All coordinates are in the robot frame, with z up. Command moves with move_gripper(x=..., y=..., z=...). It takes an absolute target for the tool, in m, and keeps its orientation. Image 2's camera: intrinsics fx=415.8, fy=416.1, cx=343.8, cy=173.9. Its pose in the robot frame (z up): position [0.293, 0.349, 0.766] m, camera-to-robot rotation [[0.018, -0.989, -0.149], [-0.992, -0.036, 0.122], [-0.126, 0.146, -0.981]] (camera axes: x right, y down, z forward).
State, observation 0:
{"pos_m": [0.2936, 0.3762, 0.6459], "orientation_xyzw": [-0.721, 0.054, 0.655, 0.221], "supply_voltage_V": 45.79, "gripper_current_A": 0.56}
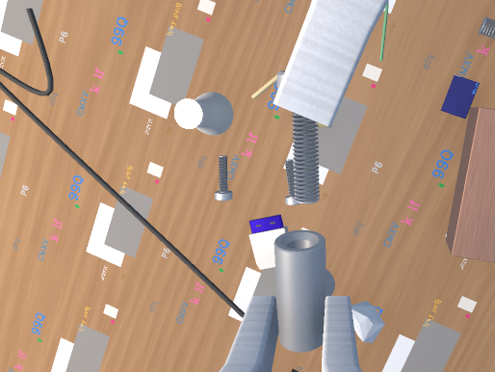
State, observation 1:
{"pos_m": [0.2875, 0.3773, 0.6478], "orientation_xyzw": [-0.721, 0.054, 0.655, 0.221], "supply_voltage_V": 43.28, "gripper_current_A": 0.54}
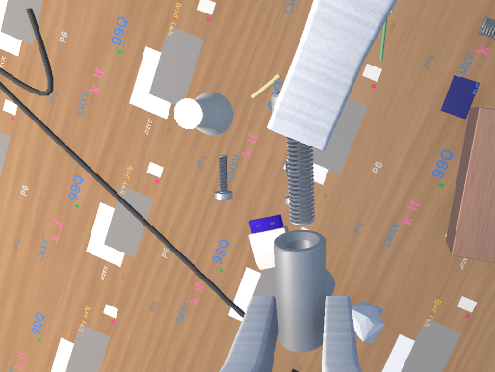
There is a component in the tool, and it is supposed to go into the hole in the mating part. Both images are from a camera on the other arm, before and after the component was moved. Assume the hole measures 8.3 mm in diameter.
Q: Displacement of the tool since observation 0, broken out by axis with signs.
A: [-0.0061, 0.0011, 0.0019]
